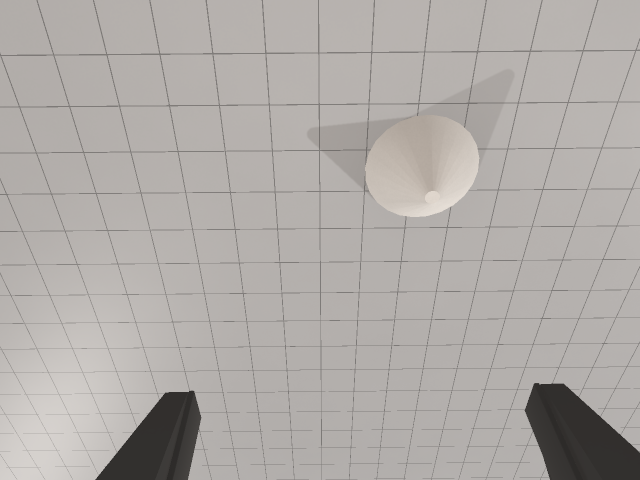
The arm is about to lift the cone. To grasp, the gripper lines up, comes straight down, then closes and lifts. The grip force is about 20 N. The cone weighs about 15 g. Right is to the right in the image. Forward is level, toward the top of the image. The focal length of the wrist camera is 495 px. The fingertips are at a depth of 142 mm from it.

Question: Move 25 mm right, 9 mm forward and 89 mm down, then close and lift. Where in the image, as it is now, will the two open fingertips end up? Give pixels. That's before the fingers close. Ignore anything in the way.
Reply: (294, 212) and (518, 207)

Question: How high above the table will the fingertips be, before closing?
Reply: 14 mm

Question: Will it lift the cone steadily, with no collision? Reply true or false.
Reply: false

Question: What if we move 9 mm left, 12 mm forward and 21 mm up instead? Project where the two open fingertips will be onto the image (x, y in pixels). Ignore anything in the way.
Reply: (135, 447) and (534, 438)

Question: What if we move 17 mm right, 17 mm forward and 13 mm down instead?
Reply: (255, 328) and (583, 320)
